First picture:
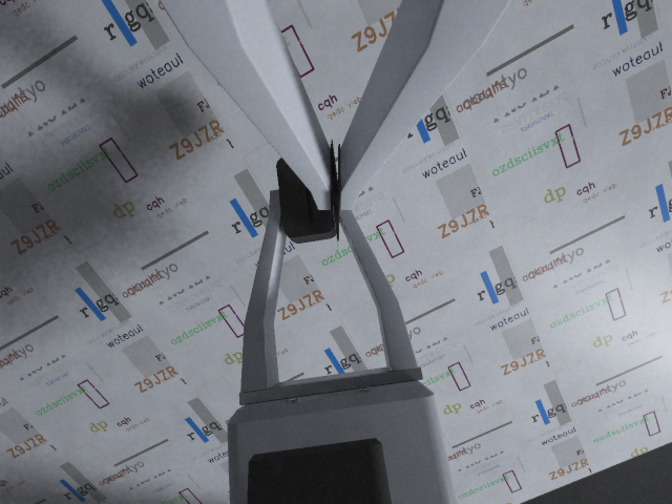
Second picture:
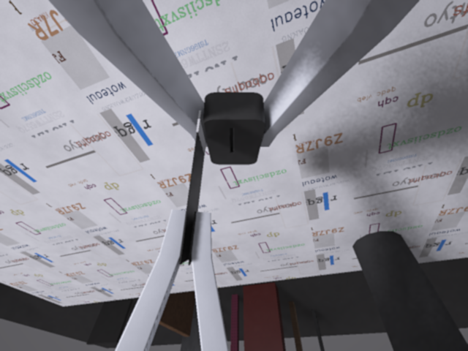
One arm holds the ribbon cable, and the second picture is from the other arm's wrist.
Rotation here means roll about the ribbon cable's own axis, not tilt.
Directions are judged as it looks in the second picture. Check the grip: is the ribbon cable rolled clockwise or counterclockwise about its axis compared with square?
Counterclockwise
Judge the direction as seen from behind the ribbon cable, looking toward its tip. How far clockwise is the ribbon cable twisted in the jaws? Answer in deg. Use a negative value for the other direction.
-7
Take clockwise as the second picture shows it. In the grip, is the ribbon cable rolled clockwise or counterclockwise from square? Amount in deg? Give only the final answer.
Counterclockwise, 7°
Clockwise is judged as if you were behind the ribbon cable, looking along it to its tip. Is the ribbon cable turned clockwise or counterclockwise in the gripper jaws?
Counterclockwise
